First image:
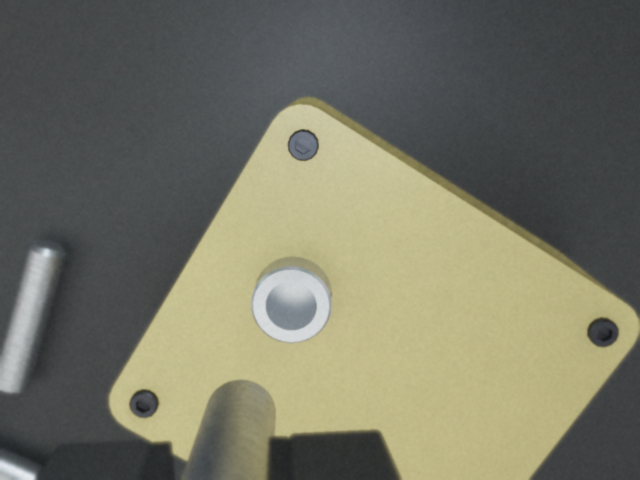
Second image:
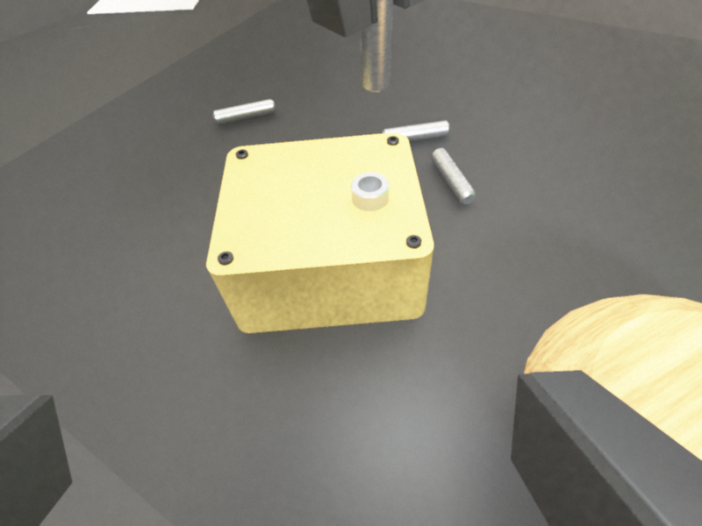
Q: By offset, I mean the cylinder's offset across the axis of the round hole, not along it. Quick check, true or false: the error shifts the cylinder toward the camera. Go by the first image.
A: False

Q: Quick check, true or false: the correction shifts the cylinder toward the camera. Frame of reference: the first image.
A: True

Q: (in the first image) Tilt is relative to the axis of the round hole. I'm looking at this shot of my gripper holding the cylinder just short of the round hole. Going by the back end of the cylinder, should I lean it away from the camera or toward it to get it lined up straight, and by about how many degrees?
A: Away from the camera, 7°

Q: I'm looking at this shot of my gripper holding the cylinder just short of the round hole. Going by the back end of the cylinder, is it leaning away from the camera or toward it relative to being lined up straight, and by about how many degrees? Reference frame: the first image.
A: Toward the camera, 7°

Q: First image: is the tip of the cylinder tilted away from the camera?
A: yes

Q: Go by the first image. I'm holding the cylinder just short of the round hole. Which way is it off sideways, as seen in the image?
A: Left.

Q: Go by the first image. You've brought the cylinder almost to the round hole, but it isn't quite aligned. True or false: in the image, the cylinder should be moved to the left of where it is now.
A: False

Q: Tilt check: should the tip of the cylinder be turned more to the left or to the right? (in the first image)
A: right
